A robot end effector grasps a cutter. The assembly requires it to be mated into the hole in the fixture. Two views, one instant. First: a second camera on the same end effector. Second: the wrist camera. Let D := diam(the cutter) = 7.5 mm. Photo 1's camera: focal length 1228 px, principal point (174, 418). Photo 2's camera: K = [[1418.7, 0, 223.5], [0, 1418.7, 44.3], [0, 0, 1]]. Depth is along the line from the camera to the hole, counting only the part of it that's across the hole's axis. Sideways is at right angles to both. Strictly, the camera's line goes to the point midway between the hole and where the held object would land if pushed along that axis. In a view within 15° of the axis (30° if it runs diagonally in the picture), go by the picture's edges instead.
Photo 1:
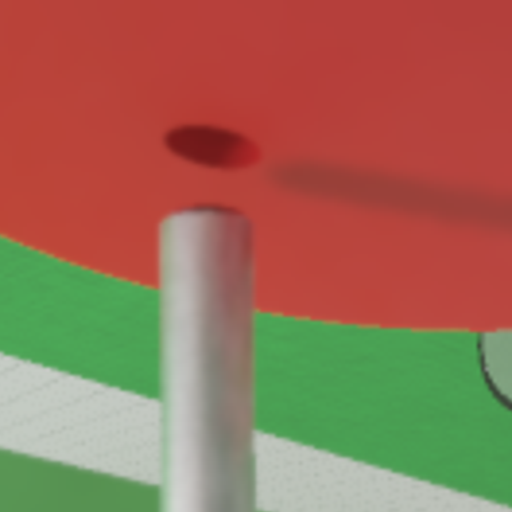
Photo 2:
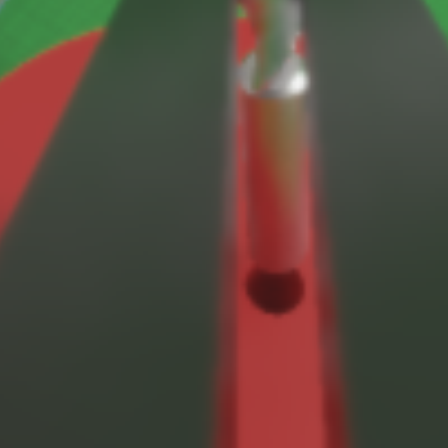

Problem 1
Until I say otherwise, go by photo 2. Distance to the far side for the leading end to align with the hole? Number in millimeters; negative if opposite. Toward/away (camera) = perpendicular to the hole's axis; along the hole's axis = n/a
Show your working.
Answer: Photo 2: leading end at (277, 250), hole at (274, 286)
Photo 1: leading end at (207, 215), hole at (212, 147)
Let g be the gap along the axis, d the offset away from photo 2's camera, and s the offset to the right in photo 2
s ≈ -1.4 mm
In photo 2 it looks 4.4 mm out along the axis: 0.44 g + 0.9 d + 0.01 s = 4.4
In photo 1 it looks 5.3 mm out along the axis: 0.92 g + 0.38 d - 0.11 s = 5.3
Solving: g = 4.5 mm, d = 2.7 mm
Answer: -2.7

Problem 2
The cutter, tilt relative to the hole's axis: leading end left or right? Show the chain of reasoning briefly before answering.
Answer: Leading end at (277, 250)
30 mm back along its center line: (273, 114)
If it were straight, that would be at (320, 135)
The difference has a component of 51.8 px left
At about 8.89 px/mm, that's 51.8 / 8.89 = 5.8 mm
Its rear end leans asin(5.8 / 30) = 11° that way, so its leading end points right
Answer: right
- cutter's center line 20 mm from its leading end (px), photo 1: (207, 462)
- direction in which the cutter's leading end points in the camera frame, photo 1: [0.00, -0.99, 0.11]
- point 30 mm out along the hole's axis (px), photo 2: (317, 178)
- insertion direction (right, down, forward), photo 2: [-0.13, 0.55, 0.82]
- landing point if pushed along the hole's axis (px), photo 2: (271, 265)
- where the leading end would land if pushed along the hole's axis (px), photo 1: (216, 163)

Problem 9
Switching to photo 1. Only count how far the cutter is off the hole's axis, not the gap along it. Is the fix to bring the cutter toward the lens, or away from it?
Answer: Toward the lens, 3.0 mm.

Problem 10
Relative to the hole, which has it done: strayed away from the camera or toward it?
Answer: away

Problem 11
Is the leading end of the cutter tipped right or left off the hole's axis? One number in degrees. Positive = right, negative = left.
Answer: -10

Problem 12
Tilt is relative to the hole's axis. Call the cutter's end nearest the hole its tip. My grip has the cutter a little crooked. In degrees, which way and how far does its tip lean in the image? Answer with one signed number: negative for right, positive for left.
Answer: 10°
